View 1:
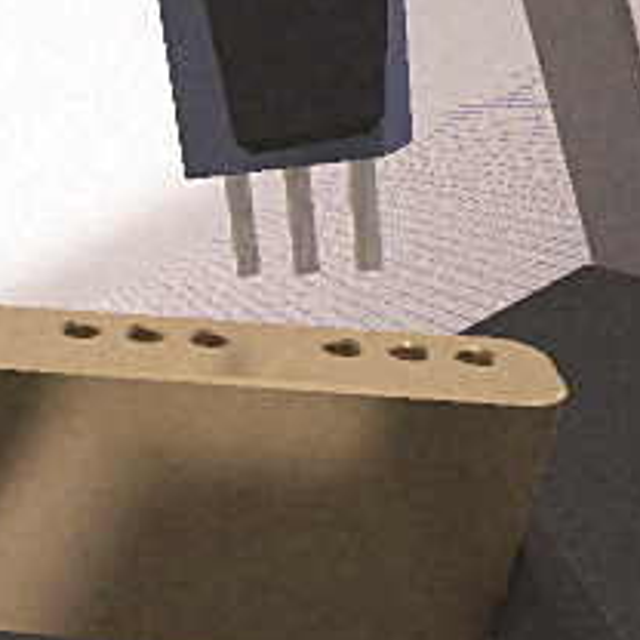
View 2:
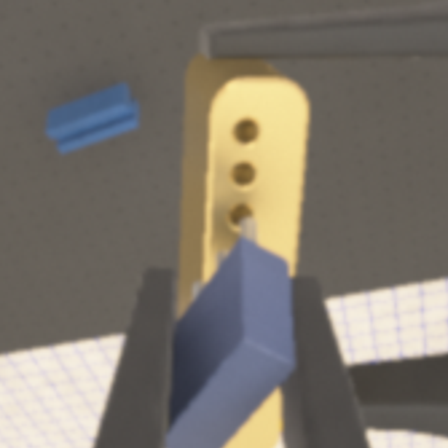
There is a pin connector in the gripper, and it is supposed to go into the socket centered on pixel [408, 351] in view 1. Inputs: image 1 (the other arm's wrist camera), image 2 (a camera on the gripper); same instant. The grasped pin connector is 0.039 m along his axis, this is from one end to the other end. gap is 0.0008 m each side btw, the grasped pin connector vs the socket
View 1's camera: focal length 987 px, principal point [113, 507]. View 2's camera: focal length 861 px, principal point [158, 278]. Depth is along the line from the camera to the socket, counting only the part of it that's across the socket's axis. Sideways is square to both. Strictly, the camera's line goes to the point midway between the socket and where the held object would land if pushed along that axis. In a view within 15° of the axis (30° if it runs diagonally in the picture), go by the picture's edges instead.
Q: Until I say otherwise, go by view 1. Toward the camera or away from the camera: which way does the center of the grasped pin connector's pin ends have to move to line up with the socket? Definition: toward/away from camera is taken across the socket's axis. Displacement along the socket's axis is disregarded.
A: Toward
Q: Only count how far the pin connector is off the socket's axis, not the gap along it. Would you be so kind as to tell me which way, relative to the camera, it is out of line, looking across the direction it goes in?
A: Away from the camera
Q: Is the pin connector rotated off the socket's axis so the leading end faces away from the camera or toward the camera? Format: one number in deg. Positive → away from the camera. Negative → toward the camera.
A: -6
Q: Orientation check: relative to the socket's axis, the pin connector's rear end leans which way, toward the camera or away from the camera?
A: Away
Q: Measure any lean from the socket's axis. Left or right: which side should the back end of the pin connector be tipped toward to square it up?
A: Right
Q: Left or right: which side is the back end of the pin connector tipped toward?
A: Left
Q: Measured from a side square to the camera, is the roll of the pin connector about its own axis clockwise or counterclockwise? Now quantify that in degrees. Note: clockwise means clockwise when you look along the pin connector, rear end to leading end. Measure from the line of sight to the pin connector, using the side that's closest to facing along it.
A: Clockwise, 26°
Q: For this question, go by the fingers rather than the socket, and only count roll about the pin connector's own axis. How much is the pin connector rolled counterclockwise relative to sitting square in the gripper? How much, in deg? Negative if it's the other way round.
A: -28
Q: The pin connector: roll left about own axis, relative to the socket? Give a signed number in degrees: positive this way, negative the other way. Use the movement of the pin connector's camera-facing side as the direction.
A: 28
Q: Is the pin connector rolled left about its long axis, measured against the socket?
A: Yes
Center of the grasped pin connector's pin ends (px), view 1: [306, 271]
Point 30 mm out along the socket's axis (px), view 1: [463, 89]
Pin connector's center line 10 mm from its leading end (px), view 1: [297, 187]
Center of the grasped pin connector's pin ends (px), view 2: [224, 257]
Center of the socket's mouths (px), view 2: [244, 175]
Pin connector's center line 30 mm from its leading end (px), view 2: [223, 366]
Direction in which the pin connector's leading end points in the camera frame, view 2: [0.07, -0.58, 0.81]
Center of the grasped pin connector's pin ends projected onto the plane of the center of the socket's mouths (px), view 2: [218, 242]
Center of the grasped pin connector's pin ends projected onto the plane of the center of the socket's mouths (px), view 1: [298, 330]
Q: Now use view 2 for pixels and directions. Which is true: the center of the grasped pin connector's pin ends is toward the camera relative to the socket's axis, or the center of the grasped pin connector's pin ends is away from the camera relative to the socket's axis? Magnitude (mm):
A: Away, 9.3 mm
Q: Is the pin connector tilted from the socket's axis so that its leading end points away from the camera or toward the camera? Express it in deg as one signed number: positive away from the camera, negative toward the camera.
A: -7
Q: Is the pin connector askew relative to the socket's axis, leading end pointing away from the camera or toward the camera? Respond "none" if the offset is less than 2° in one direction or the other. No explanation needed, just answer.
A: Toward
